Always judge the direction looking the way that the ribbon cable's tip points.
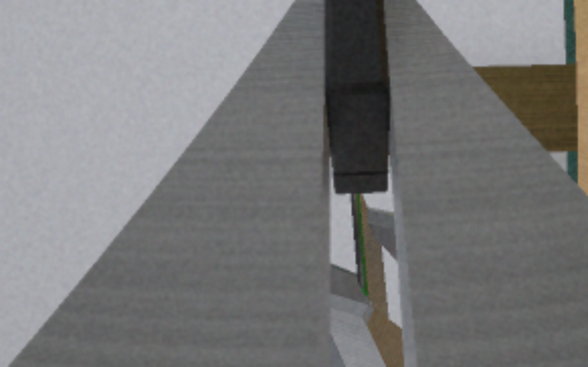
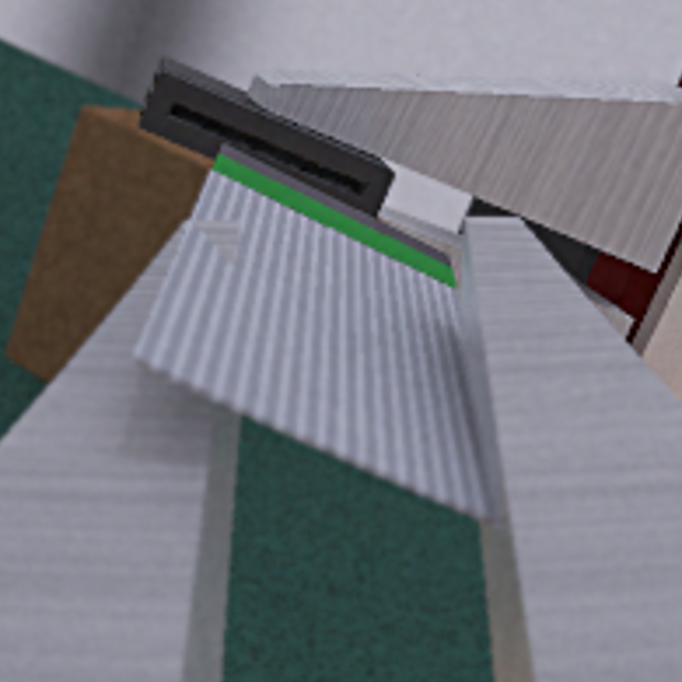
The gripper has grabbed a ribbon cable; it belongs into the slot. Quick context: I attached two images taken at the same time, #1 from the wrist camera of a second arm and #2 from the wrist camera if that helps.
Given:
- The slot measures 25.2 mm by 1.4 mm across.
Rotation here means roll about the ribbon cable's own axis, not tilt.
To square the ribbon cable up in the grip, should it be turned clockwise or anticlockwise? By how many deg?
anticlockwise, 27.8°

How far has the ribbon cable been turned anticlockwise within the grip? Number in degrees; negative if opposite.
-27.8
